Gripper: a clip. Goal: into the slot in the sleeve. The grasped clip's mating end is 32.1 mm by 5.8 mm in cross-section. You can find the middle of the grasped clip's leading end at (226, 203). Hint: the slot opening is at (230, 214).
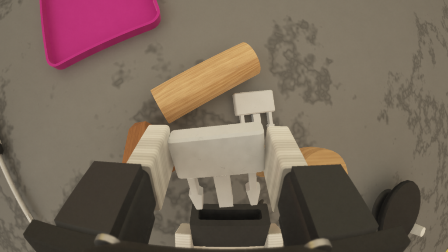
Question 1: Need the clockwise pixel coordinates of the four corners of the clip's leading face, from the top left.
(197, 200), (256, 195), (257, 204), (196, 209)
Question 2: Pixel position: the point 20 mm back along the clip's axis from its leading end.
(221, 171)
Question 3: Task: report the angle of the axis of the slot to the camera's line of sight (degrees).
38
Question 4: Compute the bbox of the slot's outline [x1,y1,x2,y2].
[197, 209, 262, 219]
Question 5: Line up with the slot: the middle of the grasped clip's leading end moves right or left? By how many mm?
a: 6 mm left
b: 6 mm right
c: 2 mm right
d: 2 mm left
c
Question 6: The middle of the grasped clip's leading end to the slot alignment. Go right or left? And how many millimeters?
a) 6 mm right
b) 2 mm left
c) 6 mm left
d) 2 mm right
d
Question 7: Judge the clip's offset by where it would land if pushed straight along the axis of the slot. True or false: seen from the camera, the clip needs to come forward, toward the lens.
False
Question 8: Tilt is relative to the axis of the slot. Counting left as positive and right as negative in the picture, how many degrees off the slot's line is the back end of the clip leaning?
8°
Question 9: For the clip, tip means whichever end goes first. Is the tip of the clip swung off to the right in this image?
Yes.
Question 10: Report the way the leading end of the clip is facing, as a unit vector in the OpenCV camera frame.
[0.12, 0.87, 0.48]
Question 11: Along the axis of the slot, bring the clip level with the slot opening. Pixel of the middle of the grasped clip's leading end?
(225, 219)
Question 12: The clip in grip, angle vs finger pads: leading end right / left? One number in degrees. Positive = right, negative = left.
8
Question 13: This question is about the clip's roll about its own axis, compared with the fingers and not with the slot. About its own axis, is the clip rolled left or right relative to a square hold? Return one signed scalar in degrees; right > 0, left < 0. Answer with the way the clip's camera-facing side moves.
0
